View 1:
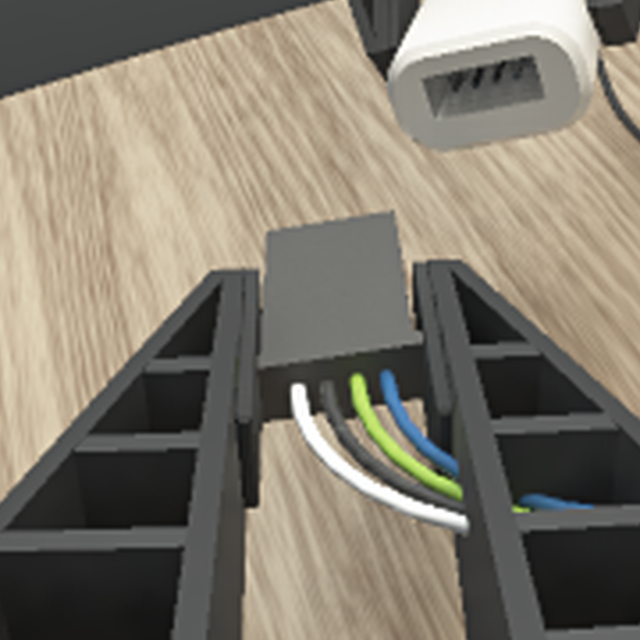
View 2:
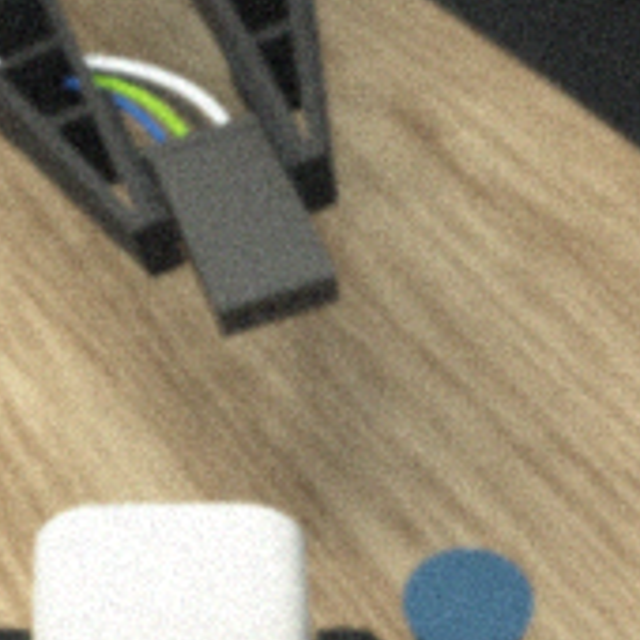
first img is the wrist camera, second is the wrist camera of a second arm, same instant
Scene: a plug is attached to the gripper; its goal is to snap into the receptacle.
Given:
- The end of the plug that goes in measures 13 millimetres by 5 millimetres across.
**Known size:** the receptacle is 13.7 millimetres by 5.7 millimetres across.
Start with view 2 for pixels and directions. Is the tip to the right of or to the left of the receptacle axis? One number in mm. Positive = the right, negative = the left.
11.5
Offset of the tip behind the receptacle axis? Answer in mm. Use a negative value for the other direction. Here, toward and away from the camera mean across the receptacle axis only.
1.8
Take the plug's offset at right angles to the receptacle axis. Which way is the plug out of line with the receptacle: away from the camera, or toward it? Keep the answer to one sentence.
It is out of line away from the camera.
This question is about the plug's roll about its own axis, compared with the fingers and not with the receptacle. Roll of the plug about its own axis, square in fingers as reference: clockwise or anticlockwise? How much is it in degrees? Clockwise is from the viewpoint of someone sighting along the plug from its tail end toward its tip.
anticlockwise, 7°
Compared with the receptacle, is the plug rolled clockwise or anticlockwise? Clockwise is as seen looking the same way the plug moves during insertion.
clockwise
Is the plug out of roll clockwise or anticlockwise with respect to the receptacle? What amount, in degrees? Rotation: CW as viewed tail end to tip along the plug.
clockwise, 9°
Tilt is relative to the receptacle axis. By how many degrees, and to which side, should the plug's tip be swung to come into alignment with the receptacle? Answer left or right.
16 degrees, left
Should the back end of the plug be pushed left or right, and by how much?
Right, 16°
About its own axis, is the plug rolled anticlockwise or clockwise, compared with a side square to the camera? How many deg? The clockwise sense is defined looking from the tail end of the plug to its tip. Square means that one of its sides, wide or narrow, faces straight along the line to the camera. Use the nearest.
anticlockwise, 11°
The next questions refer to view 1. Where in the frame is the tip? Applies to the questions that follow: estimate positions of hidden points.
(334, 241)
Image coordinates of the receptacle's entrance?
(483, 88)
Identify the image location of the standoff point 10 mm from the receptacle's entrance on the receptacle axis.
(470, 126)
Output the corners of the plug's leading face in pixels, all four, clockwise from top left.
(266, 229), (394, 208), (401, 252), (275, 272)
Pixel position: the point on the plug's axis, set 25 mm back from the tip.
(341, 373)
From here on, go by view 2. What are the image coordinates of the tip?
(280, 306)
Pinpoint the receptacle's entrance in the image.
(172, 538)
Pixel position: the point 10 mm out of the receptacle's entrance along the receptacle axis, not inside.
(171, 450)
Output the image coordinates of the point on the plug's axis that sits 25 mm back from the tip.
(206, 154)
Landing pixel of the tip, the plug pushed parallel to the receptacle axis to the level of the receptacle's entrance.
(299, 543)
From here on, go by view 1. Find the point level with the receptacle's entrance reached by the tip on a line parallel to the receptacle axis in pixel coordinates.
(392, 114)
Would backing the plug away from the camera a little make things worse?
Yes
